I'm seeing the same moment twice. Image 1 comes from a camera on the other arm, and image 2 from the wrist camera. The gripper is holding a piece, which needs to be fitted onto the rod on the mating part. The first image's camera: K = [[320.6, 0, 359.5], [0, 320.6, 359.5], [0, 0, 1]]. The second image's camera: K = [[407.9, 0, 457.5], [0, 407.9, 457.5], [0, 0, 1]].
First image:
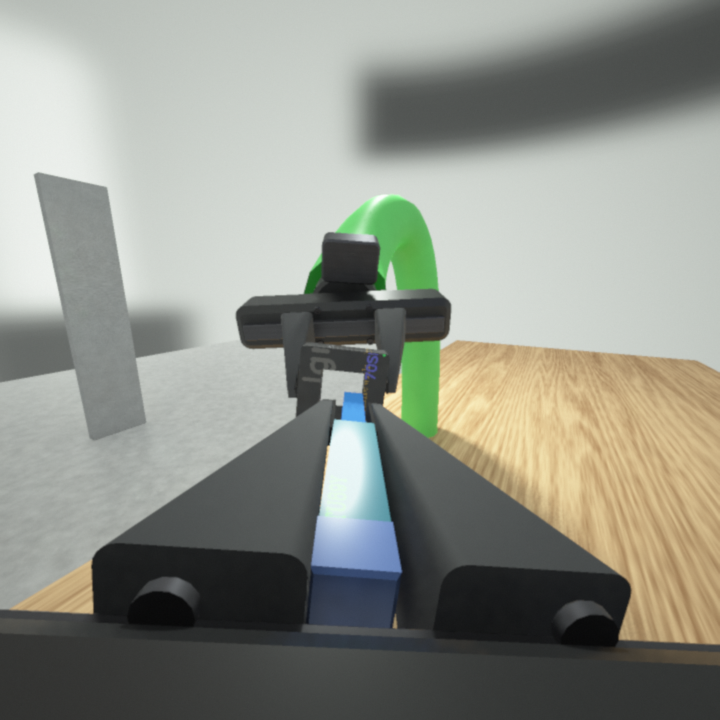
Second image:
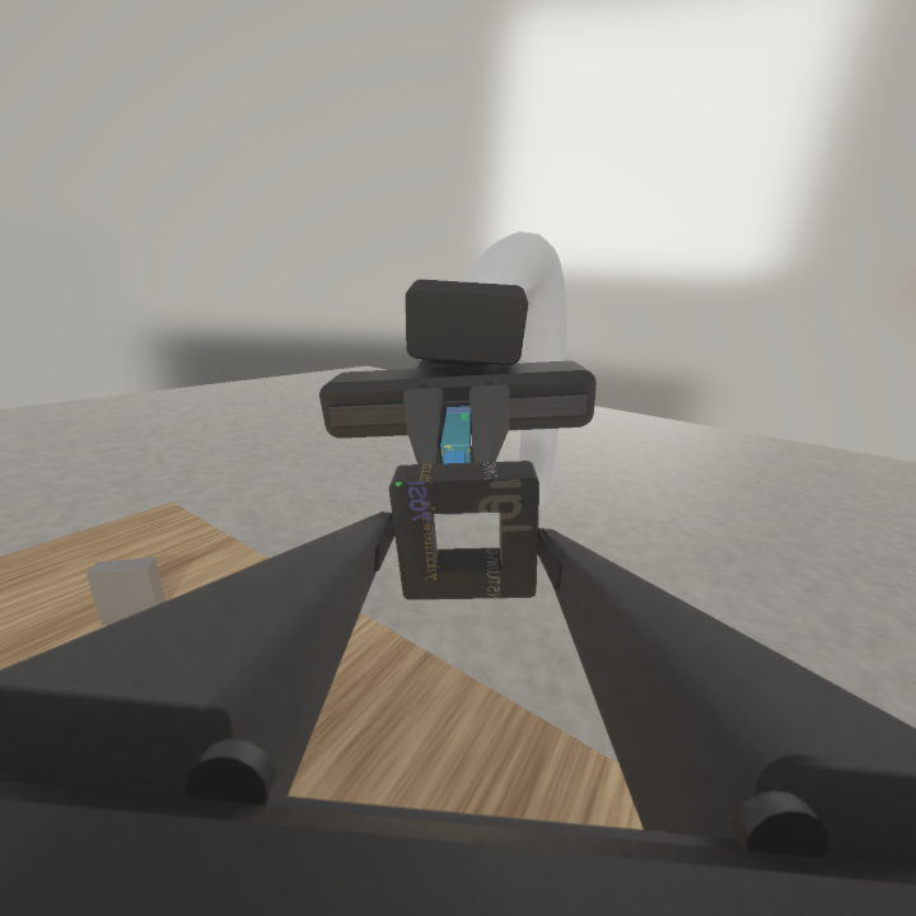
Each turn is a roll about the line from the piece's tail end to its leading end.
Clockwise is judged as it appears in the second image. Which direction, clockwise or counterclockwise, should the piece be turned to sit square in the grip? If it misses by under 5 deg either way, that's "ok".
Clockwise

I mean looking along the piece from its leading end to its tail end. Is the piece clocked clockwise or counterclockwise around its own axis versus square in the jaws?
Clockwise

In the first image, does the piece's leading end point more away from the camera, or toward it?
Toward
